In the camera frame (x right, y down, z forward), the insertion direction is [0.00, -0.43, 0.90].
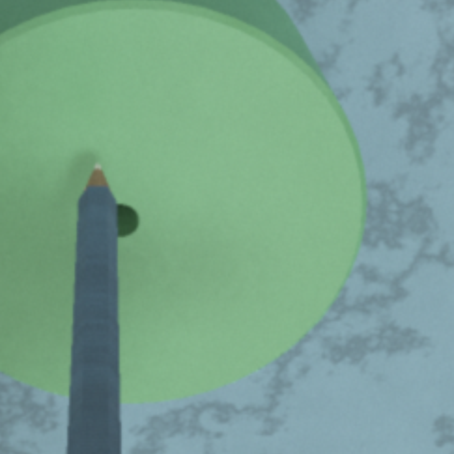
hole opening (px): (119, 220)
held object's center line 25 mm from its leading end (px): (96, 232)
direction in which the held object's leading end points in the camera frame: [0.00, -0.48, 0.88]
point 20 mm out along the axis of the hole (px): (121, 269)
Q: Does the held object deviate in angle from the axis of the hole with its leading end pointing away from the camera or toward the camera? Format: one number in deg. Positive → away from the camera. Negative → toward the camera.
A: -3
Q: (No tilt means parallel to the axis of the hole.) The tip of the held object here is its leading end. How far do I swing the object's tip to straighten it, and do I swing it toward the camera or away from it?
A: 3°, away from the camera
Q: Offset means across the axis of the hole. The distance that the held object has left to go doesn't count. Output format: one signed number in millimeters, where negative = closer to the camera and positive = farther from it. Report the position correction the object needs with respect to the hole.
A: 20.4
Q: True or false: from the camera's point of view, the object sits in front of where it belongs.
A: True
